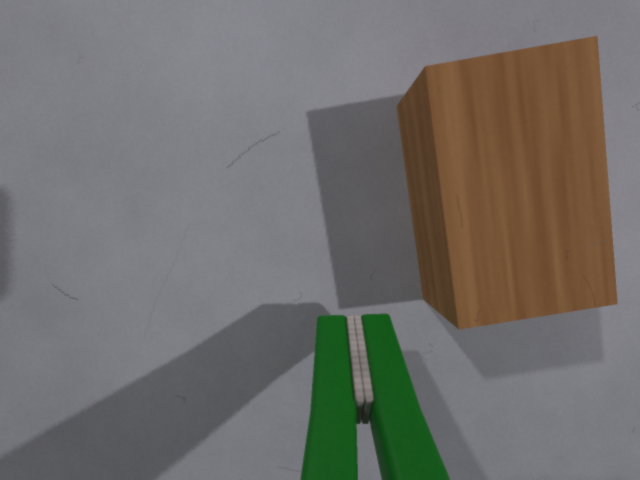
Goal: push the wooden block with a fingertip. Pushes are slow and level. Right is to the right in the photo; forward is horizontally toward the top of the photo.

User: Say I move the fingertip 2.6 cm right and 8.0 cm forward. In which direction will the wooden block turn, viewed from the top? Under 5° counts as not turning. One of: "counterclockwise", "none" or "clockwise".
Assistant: clockwise
